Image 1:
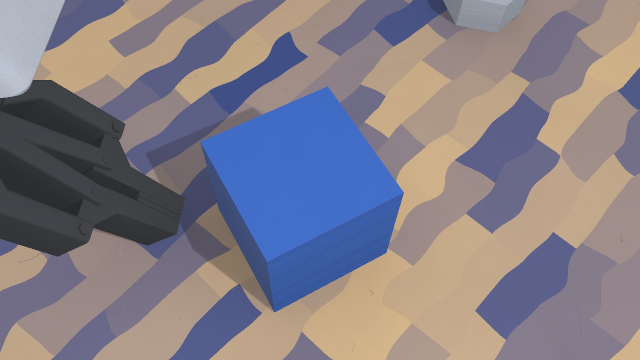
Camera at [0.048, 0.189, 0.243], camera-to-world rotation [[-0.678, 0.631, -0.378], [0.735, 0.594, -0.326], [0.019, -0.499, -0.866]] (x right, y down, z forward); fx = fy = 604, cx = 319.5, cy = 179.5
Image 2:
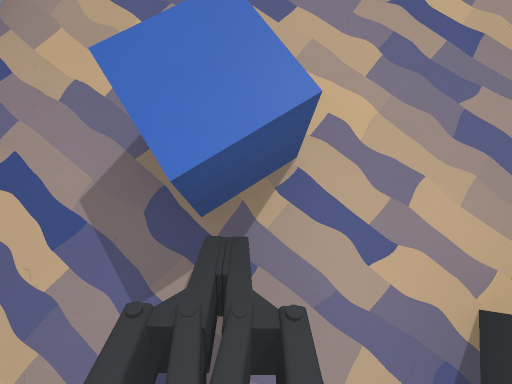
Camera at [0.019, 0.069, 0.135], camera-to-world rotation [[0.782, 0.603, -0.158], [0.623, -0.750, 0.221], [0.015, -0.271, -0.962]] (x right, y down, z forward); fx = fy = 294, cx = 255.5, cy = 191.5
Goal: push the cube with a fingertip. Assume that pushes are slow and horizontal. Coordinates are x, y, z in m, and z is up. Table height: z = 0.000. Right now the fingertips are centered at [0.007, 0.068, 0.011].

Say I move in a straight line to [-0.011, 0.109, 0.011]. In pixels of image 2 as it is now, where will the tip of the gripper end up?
[256, 159]

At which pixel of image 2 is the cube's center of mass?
[213, 113]

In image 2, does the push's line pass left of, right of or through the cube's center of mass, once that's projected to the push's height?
Right of it

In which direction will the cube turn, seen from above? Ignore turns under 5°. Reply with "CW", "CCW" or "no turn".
CCW

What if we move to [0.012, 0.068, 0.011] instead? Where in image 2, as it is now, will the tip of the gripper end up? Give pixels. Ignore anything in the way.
[237, 265]
